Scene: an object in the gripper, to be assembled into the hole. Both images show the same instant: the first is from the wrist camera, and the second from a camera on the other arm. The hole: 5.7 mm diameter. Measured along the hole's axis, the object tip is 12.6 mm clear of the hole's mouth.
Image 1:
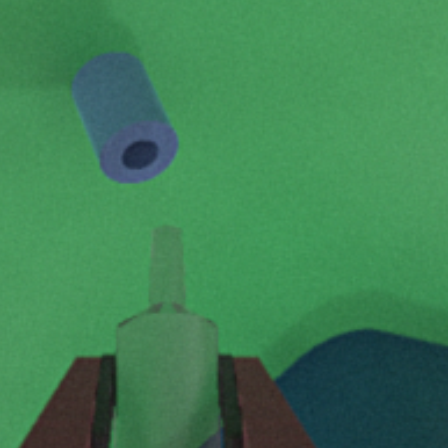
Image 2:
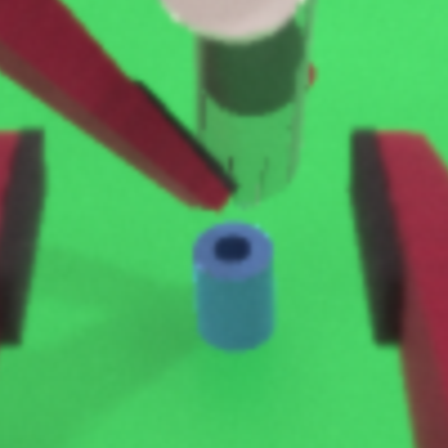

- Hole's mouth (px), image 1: (140, 155)
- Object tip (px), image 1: (167, 231)
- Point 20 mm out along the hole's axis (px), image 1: (184, 257)
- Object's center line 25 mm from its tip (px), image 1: (167, 404)
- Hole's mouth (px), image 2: (232, 248)
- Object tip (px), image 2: (246, 195)
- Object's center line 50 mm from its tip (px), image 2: (253, 30)
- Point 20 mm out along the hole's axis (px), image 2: (227, 148)
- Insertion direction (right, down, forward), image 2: [0.05, 0.76, 0.65]
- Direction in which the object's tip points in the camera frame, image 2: [0.01, 0.43, 0.90]
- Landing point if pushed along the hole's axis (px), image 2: (249, 257)
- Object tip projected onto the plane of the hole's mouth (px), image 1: (140, 170)

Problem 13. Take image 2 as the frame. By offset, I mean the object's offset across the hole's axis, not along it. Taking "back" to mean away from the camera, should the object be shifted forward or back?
back

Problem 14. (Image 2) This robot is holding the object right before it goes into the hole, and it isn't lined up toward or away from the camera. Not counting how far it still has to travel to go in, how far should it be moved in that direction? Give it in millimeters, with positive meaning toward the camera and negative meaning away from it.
-1.9 mm

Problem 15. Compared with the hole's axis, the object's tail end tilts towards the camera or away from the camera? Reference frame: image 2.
Towards

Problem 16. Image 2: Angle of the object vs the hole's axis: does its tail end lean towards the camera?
Yes

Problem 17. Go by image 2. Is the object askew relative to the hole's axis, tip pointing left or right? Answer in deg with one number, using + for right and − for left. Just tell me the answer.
-2

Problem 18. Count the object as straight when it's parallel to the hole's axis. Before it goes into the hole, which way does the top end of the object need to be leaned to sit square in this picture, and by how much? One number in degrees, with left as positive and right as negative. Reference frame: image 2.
2°

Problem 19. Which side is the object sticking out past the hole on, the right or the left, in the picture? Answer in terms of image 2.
right

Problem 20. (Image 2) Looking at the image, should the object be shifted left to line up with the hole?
Yes
